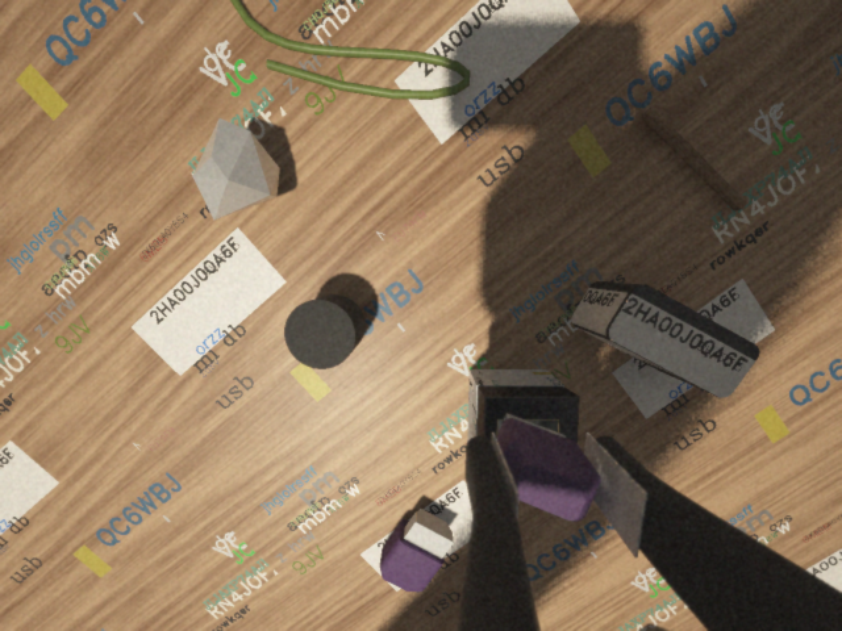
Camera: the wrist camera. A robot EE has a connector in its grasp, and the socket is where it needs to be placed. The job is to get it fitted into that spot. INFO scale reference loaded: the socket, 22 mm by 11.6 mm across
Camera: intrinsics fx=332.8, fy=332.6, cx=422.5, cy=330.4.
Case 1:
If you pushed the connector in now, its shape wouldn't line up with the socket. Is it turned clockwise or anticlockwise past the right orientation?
It's turned clockwise past it.

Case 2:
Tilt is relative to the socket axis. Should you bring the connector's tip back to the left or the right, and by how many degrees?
The left, 10°

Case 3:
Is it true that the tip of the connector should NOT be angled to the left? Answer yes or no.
no
